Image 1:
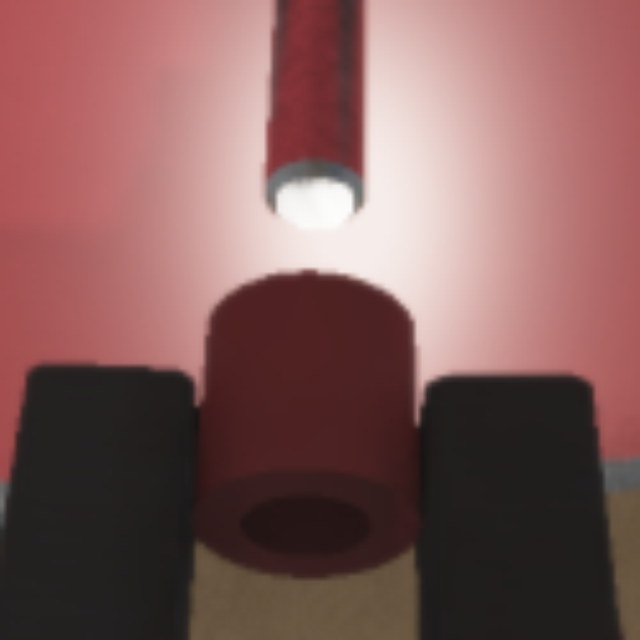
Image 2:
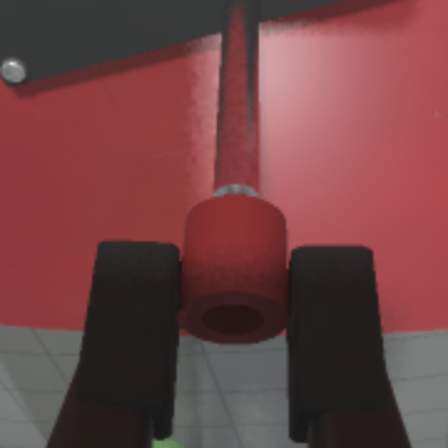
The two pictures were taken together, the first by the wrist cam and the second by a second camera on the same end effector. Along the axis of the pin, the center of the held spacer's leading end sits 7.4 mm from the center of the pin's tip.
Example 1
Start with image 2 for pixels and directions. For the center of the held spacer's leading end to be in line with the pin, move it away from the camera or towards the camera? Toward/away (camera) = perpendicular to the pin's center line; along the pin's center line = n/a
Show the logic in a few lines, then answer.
Image 2: leading end at (235, 224), pin at (236, 203)
Image 1: leading end at (311, 331), pin at (314, 203)
Let g be the gap along the axis, d the offset away from image 2's camera, and s the offset to the right in image 2
s ≈ 0.0 mm
In image 2 it looks 2.8 mm out along the axis: 0.78 g + 0.62 d = 2.8
In image 1 it looks 8.7 mm out along the axis: 0.75 g - 0.66 d = 8.7
Solving: g = 7.4 mm, d = -4.8 mm
Final answer: Away
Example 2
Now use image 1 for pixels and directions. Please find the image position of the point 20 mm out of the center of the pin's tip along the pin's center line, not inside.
(308, 452)
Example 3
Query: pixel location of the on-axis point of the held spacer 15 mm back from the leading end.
(306, 524)
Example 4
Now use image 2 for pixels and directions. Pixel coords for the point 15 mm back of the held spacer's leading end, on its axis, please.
(233, 318)
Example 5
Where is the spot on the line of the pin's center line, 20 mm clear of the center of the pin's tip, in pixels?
(233, 320)
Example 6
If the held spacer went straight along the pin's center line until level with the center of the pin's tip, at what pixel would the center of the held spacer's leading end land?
(236, 183)
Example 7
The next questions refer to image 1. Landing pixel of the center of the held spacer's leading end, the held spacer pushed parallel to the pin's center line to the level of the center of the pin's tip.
(313, 248)
